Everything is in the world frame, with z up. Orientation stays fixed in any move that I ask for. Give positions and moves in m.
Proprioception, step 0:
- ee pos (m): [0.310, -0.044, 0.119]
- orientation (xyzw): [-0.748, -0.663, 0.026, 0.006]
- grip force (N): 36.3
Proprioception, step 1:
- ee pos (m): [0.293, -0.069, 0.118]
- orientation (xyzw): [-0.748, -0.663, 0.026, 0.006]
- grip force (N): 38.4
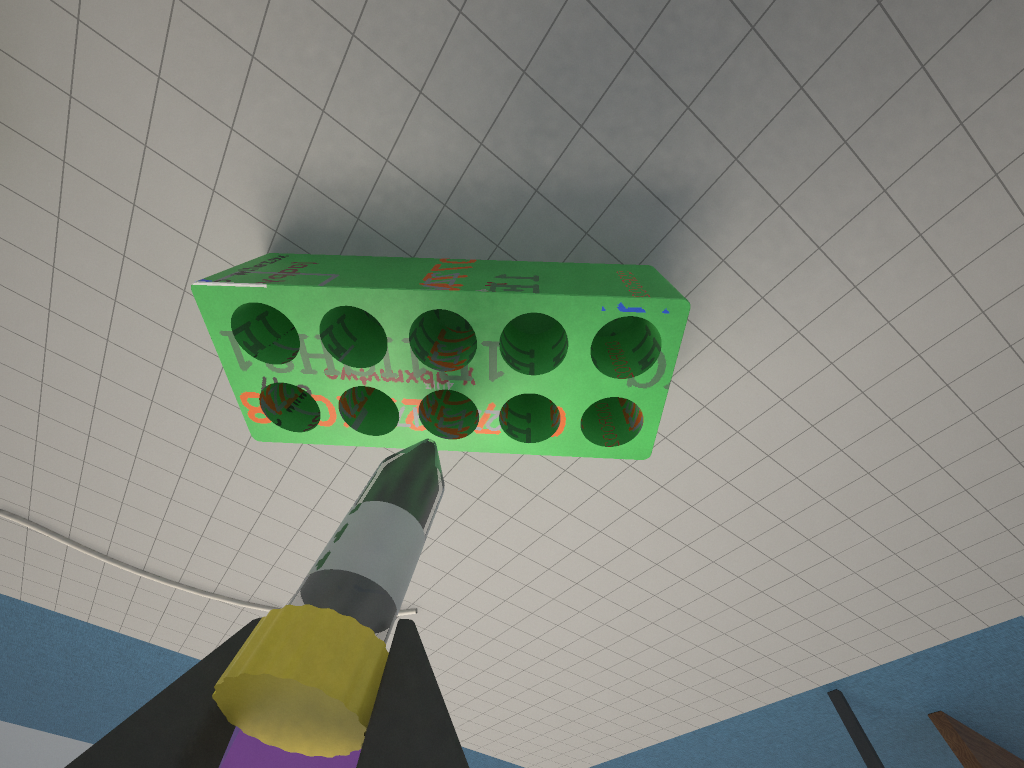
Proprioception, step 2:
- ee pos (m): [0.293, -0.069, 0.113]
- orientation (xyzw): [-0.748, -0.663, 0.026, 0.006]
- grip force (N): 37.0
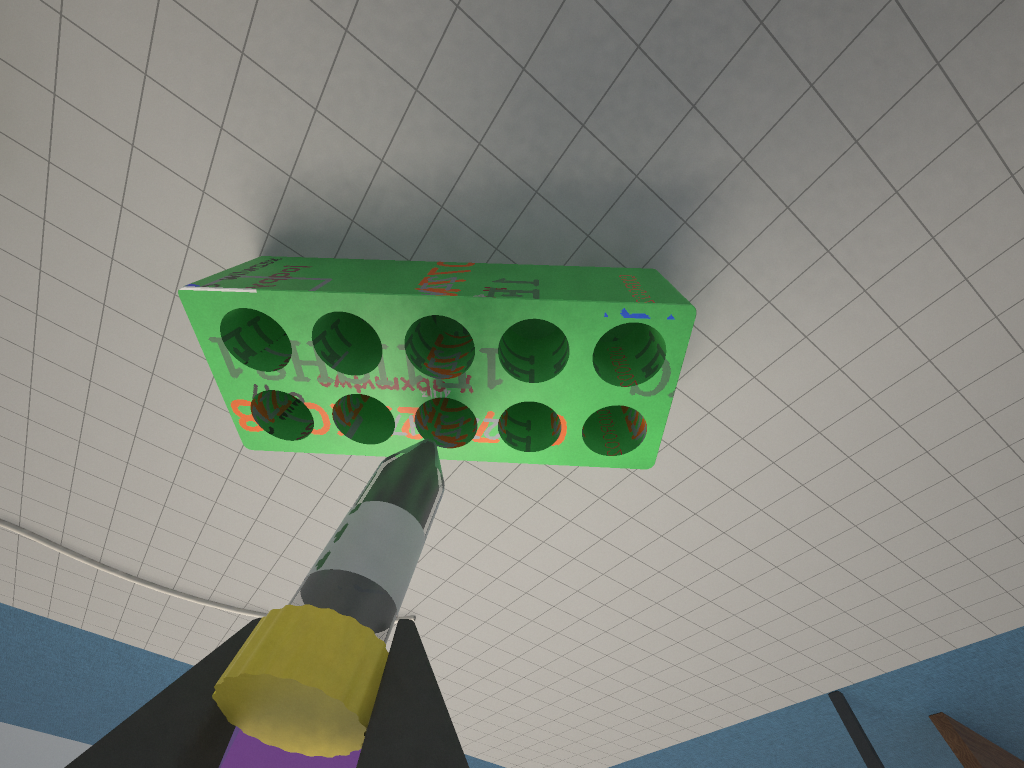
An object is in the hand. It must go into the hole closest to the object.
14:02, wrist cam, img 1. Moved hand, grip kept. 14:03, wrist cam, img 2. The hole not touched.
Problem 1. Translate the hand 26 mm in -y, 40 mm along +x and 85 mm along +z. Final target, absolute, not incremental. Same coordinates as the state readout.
[0.333, -0.095, 0.198]
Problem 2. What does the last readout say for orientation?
[-0.748, -0.663, 0.026, 0.006]
